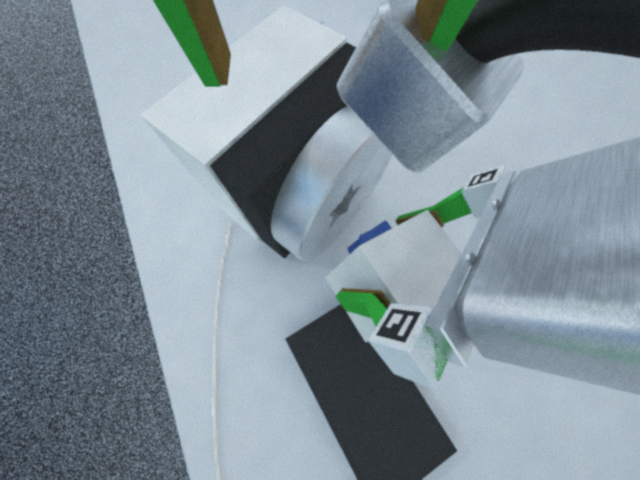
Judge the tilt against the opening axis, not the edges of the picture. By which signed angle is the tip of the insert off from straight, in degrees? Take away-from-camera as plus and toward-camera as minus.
+4°
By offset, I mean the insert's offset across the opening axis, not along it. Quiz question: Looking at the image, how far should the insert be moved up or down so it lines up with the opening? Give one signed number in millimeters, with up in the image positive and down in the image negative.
+5.9 mm
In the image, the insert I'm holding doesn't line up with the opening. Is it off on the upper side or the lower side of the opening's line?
lower
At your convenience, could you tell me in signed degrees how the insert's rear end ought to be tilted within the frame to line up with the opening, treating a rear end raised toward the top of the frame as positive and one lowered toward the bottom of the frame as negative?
+19°
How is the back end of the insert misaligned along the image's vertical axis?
Tilted down
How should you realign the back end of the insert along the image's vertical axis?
Tilt it up
